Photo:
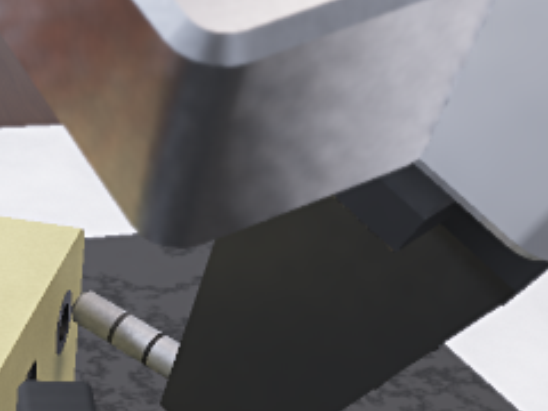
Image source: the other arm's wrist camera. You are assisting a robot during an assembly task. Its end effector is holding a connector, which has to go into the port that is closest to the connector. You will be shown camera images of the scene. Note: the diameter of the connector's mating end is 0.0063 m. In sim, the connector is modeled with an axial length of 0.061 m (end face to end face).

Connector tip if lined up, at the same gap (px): (77,325)
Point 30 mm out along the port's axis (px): (229,351)
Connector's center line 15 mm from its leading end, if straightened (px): (162,318)
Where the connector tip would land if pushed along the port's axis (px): (65,302)
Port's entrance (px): (63,322)
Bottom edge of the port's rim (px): (60,341)
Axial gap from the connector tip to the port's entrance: 3 mm
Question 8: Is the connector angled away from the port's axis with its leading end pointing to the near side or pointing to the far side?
Far side
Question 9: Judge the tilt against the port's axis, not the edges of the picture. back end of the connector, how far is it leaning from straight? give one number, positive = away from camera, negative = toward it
-17°
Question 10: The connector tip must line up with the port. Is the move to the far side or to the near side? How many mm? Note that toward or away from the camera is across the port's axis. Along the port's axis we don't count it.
Can't tell exactly from this view: probably between 2 mm to the near side and 8 mm to the far side. I'd look again from closer, or from another side.
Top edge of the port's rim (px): (67,303)
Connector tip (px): (79,304)
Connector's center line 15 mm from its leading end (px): (146,344)
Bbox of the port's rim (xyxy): [59, 303, 68, 341]
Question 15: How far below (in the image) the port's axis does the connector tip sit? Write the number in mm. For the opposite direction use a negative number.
-4
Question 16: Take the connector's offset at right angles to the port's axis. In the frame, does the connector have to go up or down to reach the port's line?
It has to go down in the frame.
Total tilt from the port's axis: 26°
